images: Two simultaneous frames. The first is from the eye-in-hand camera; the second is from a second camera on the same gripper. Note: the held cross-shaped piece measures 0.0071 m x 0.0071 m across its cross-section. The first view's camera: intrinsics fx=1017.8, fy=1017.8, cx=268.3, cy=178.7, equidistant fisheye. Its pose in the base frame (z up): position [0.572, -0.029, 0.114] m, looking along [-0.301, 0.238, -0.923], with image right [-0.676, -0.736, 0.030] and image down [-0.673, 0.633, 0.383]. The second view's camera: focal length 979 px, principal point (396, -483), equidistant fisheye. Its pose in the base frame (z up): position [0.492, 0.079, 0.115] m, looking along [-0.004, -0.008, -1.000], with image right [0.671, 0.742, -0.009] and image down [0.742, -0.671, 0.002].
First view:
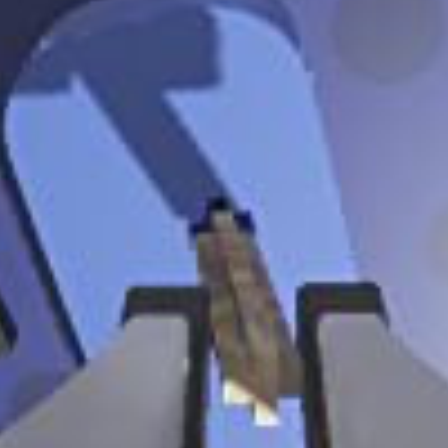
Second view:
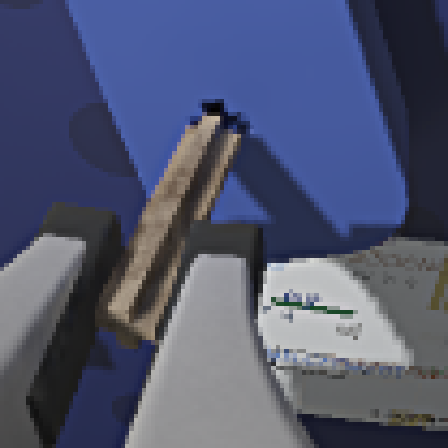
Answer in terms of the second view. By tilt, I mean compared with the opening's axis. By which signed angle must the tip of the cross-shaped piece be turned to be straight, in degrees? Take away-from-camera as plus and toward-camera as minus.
+6°
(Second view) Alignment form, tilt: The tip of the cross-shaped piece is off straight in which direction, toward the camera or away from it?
The tip is off straight by 6° toward the camera.
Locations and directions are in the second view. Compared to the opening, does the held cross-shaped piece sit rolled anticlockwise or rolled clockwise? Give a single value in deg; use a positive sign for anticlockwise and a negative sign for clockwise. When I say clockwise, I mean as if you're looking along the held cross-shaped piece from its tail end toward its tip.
-14
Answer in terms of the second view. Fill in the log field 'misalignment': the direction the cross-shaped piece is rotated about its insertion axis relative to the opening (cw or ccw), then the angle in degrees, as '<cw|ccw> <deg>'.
cw 14
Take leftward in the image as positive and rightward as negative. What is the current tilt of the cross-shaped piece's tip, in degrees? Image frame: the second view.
-5°
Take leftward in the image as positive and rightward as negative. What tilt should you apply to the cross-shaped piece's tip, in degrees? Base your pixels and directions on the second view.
5°
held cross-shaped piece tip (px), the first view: (223, 240)
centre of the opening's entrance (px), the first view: (220, 230)
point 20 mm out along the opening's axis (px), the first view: (218, 315)
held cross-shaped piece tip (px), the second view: (214, 135)
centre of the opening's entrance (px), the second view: (220, 125)
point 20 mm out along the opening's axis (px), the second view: (192, 217)
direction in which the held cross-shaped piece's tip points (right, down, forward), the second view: [0.12, -0.08, 0.99]
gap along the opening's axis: 3 mm
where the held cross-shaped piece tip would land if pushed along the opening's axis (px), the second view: (217, 124)
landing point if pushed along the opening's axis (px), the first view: (223, 231)
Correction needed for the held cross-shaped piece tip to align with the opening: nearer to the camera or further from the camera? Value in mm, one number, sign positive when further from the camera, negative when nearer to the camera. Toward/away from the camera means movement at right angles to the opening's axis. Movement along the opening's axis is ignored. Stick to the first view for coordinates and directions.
0
